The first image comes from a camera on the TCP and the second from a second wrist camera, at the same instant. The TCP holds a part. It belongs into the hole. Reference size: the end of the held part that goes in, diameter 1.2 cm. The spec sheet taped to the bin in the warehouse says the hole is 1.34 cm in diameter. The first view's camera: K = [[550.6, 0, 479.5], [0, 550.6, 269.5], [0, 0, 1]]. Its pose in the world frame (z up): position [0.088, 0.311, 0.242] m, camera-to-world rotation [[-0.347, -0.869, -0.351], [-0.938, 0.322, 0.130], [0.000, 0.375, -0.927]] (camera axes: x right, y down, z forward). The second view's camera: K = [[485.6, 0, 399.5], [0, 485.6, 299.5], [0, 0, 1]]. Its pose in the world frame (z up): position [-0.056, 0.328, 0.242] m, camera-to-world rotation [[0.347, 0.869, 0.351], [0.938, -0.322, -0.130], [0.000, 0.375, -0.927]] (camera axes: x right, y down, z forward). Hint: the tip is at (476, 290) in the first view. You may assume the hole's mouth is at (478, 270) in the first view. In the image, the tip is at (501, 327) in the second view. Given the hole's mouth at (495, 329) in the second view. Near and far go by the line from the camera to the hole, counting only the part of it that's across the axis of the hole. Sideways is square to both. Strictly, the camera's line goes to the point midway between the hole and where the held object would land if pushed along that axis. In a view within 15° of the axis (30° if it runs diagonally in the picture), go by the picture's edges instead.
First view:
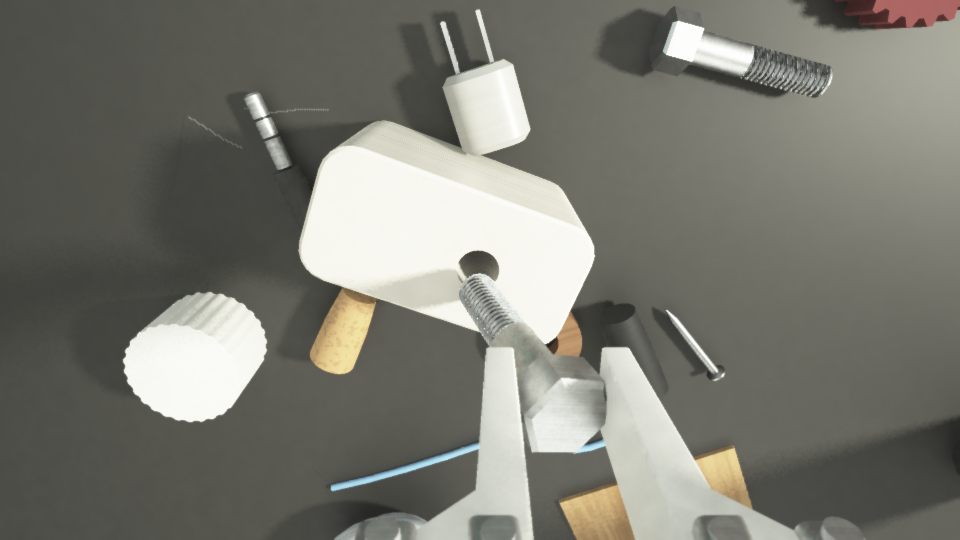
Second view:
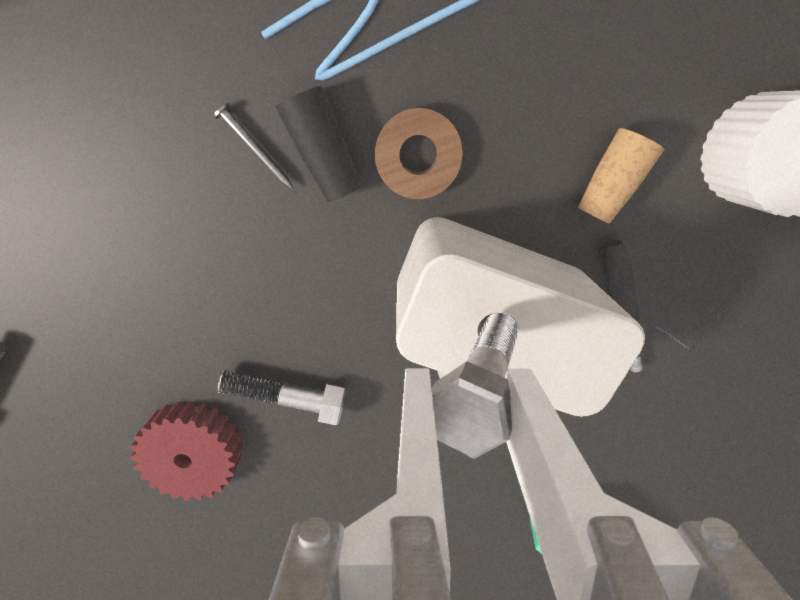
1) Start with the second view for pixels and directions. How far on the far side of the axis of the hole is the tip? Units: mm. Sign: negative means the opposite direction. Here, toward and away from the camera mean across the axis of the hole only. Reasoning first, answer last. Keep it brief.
The second view: tip at (501, 327), hole at (495, 329)
The first view: tip at (476, 290), hole at (478, 270)
Let g be the gap along the axis, d the offset away from the second view's camera, and s the offset to the right in the second view
s ≈ 2.1 mm
In the second view it looks -0.1 mm out along the axis: 0.46 g + 0.89 d - 0.01 s = -0.1
In the first view it looks 6.2 mm out along the axis: 0.38 g - 0.83 d + 0.4 s = 6.2
Solving: g = 6.5 mm, d = -3.5 mm
Final answer: -3.5
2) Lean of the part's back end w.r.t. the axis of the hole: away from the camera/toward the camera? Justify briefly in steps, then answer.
Tip at (501, 327)
50 mm back along its center line: (475, 396)
If it were straight, that would be at (539, 411)
The difference has a component of 30.7 px toward the camera
At about 3.3 px/mm, that's 30.7 / 3.3 = 9.3 mm
Its back end leans asin(9.3 / 50) = 11° that way, so its tip points away from the camera
Final answer: Toward
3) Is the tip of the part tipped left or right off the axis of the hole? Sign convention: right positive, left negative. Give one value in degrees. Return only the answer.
+15
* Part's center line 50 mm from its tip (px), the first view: (545, 386)
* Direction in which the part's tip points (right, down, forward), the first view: [-0.32, -0.40, 0.86]
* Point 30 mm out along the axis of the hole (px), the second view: (513, 372)
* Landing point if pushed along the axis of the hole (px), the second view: (497, 319)
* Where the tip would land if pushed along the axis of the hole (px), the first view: (476, 282)
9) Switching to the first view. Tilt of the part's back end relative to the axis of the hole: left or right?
Right
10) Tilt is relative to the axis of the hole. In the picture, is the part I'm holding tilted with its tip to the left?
Yes
